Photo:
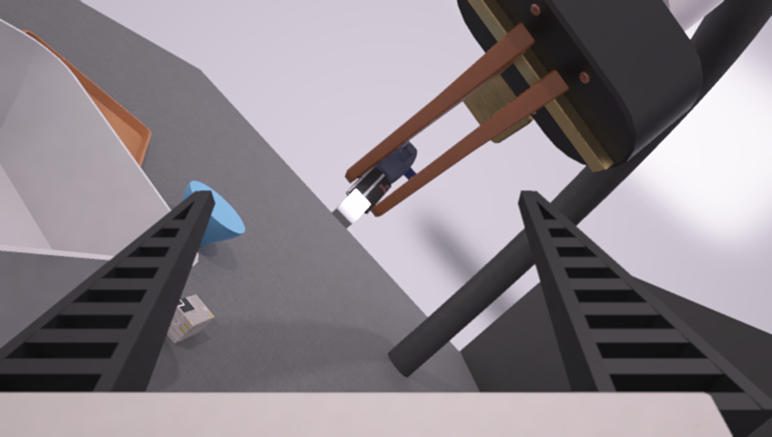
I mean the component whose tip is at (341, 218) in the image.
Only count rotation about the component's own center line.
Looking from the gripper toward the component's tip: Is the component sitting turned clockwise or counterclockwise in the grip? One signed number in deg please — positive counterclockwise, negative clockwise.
-1
